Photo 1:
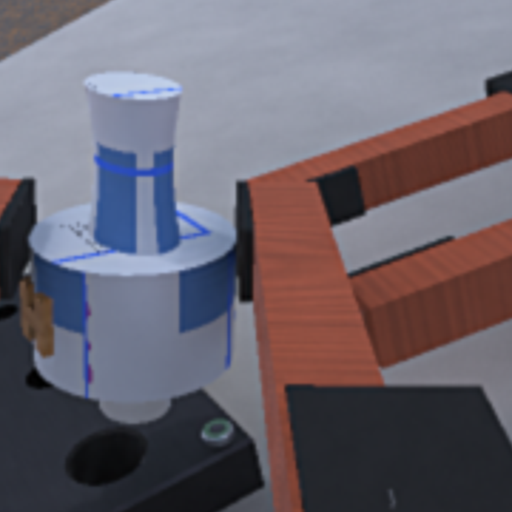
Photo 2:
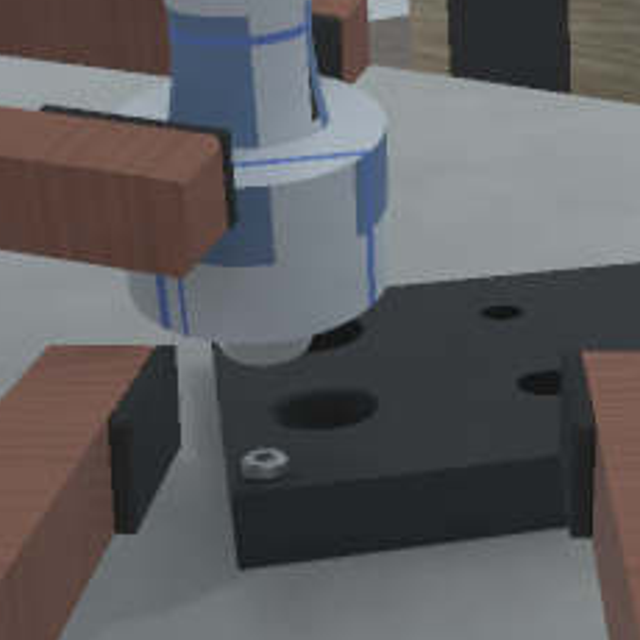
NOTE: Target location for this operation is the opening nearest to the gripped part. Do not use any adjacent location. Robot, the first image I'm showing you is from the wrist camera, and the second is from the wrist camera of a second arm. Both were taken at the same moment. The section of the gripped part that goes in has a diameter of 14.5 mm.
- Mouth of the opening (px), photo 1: (106, 455)
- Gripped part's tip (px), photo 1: (135, 404)
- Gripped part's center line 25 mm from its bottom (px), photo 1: (134, 290)
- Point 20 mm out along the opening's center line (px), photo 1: (83, 378)
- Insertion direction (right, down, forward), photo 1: [0.19, 0.90, 0.40]
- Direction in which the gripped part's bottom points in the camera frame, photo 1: [-0.02, 0.95, 0.30]
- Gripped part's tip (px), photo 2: (265, 340)
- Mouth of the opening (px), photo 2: (324, 408)
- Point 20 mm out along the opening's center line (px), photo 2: (315, 292)
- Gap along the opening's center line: 15.0 mm
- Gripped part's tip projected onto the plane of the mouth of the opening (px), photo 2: (273, 429)
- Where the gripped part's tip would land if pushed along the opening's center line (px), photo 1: (151, 462)
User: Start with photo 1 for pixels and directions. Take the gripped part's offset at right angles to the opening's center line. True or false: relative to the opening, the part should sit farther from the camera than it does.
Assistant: True
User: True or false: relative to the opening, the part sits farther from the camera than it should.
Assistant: False
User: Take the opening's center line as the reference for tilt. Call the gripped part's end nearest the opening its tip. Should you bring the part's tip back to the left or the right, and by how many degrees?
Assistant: The right, 13°
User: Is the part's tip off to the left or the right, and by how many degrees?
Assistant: The left, 13°
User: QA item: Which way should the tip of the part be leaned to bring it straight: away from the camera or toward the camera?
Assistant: The tip should be leaned 3° away from the camera.
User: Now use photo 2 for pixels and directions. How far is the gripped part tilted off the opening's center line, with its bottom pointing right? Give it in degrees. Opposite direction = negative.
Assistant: -1
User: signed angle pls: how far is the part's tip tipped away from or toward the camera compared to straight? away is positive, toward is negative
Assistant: +14°
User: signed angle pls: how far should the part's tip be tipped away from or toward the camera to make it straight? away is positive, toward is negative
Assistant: -14°
